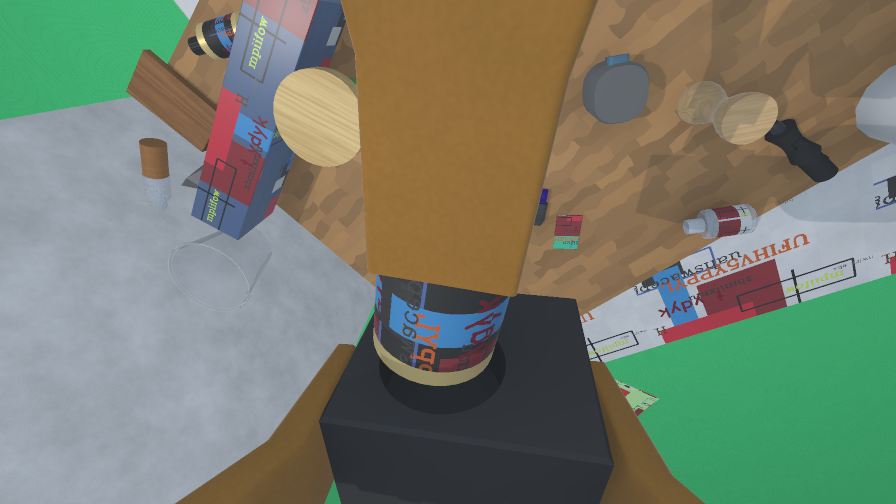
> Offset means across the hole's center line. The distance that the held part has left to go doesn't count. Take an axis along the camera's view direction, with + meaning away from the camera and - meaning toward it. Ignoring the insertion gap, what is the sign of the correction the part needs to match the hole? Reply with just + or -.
-

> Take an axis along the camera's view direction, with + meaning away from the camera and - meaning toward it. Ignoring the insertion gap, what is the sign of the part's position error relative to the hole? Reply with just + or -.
+

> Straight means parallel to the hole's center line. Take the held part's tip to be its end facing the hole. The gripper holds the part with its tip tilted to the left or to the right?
The tip is tilted to the left.

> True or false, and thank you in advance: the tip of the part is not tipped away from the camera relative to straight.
False

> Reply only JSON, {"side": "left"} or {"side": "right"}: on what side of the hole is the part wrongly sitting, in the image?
{"side": "left"}

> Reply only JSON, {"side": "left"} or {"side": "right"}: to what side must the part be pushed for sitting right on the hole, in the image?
{"side": "right"}
